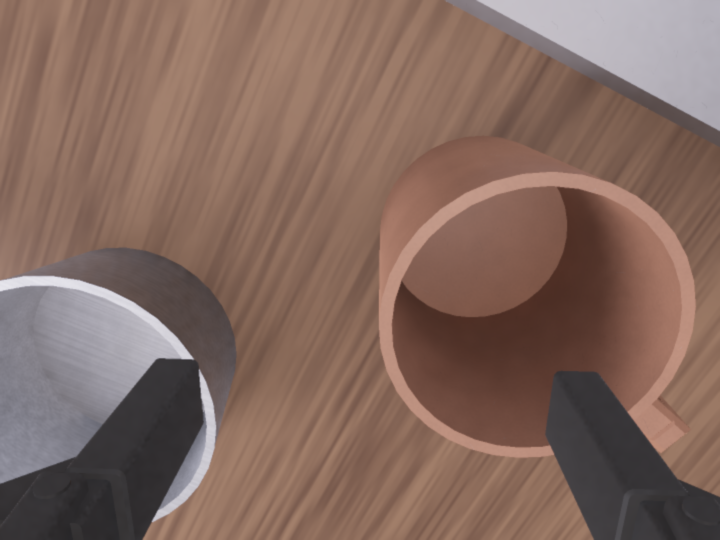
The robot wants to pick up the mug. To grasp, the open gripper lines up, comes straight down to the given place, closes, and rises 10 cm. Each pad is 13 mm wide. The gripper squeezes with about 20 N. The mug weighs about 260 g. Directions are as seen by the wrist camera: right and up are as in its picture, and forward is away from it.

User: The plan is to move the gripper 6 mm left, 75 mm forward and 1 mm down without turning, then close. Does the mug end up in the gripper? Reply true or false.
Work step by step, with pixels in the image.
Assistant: Open fingertips: [246, 348] and [454, 354]
Their height above the table: 67 mm
Way in: clear.
The fingers overlap it by 32 mm from their tips.
Width at the pads: 7 mm
Once gripped, the pads press on it about 10° from head-on.
Weight: about 260 g
Center of mass: [505, 273], 41 mm horizontally from the middle of where it's gripped
The pads can hold that.
Answer: true
